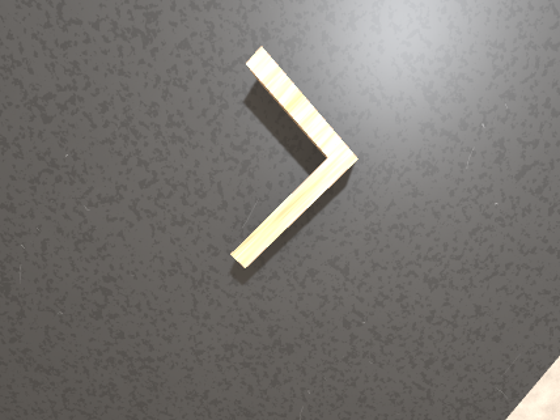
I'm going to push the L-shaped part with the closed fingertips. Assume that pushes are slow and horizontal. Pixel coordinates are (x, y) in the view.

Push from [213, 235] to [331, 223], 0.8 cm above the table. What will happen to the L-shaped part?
It slides, and turns counterclockwise by about 40° (seen from above).
